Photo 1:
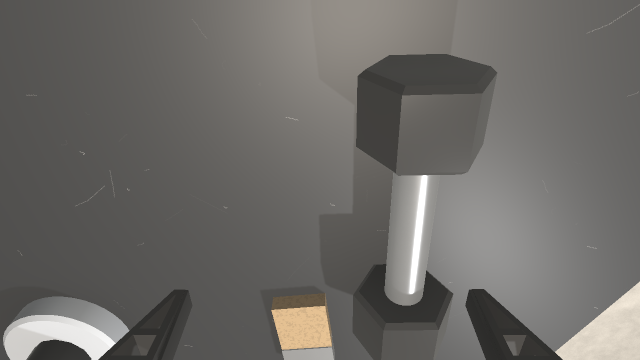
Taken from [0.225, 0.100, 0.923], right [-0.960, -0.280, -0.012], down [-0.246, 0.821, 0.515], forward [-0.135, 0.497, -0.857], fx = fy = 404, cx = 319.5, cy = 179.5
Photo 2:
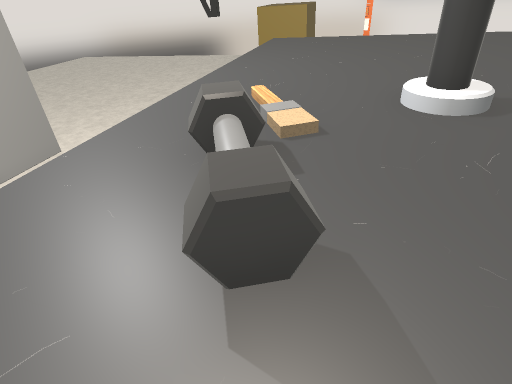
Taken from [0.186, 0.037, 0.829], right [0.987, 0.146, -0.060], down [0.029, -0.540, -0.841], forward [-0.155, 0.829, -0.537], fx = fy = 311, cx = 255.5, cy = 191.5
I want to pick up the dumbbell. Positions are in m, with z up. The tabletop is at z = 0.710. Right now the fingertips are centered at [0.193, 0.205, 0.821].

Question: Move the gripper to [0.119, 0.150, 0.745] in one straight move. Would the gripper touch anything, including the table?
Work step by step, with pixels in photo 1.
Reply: Path of the gripper's tip: [327, 297] to [510, 129]
Height above the table: 0.111 m to 0.035 m
After 0.103 m, a finger hits the dumbbell at [383, 140].
Answer: Yes.
